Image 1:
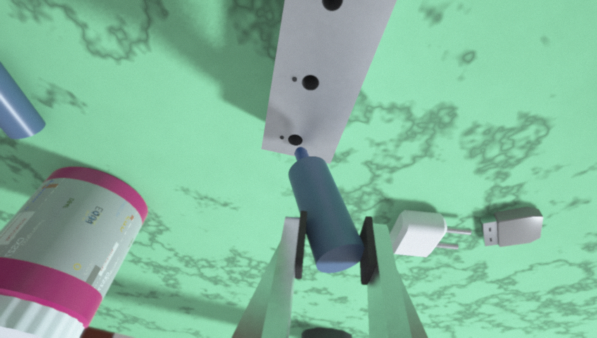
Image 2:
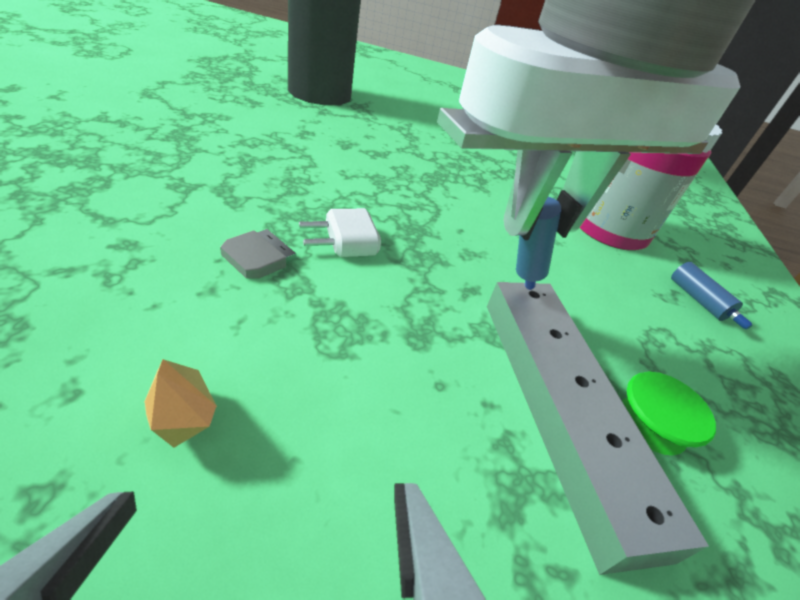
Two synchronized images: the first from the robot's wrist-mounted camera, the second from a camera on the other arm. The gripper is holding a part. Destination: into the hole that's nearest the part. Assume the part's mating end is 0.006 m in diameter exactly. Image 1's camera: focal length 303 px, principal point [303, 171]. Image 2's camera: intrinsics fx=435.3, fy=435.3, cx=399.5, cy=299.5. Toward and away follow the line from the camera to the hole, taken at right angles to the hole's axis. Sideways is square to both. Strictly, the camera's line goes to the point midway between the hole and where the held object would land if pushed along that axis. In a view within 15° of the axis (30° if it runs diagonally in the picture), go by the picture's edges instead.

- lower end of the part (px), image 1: [299, 150]
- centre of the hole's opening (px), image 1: [295, 140]
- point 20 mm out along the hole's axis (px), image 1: [290, 171]
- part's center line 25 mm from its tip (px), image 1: [315, 190]
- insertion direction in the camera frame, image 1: [0.08, -0.72, 0.69]
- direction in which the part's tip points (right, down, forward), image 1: [-0.25, -0.68, 0.69]
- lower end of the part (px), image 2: [529, 286]
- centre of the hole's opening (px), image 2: [534, 294]
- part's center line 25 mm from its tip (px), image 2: [534, 255]
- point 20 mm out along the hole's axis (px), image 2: [548, 266]
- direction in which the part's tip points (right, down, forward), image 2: [0.13, 0.63, 0.76]
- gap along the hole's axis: 3 mm
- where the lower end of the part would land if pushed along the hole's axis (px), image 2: [527, 291]
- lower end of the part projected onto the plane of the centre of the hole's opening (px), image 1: [300, 145]

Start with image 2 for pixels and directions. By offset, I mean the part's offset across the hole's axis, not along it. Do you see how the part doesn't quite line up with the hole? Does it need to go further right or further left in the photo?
It needs to go further right.

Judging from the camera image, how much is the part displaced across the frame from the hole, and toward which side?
4 mm toward the left

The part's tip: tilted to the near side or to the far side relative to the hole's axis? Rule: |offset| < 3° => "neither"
far side

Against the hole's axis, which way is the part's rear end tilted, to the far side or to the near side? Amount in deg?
15.6° to the near side

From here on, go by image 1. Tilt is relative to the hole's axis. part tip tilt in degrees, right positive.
-18.7

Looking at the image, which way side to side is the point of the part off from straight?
Left
